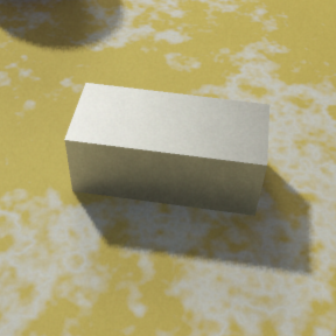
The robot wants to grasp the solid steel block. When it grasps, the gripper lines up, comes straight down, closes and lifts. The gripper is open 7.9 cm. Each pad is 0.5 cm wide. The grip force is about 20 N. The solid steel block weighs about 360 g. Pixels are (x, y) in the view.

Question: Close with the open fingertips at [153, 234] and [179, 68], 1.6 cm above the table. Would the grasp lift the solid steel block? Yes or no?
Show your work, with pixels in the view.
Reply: Way in: clear.
The fingers overlap it by 1.0 cm from their tips.
Width at the pads: 2.7 cm
Once gripped, the pads press on it head-on.
Weight: about 360 g
Center of mass: [169, 148], 0.1 cm horizontally from the middle of where it's gripped
The pads can hold that.
Answer: Yes
